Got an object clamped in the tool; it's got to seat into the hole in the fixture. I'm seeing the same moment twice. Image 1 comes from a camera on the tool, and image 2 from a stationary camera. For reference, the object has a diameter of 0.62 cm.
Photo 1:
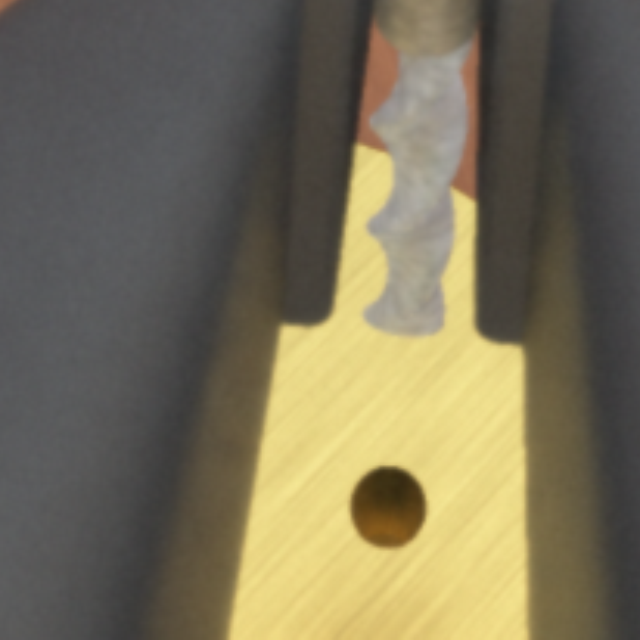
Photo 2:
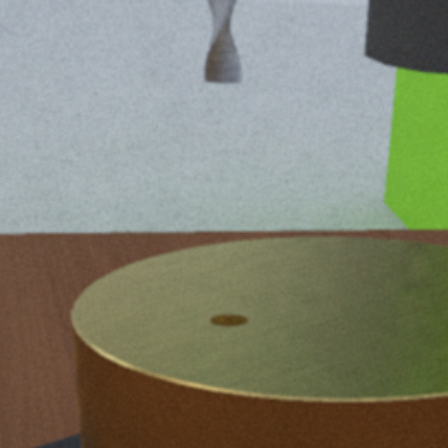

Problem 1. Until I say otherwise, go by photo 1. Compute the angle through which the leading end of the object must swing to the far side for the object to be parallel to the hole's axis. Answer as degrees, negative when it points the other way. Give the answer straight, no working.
1
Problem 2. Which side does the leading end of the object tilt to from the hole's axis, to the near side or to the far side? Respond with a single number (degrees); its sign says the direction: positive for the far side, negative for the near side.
-1
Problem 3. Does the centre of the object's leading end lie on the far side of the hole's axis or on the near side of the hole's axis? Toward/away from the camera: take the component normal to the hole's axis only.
Far side
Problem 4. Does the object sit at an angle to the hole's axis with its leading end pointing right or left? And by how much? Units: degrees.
0°
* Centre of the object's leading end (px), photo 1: (403, 318)
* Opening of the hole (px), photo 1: (388, 506)
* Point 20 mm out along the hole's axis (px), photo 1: (394, 431)
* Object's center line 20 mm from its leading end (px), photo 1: (412, 202)
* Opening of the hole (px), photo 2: (229, 320)
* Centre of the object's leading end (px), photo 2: (223, 82)
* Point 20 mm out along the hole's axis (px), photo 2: (226, 208)
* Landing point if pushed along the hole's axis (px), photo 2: (227, 322)
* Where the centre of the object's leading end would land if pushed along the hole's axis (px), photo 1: (389, 491)
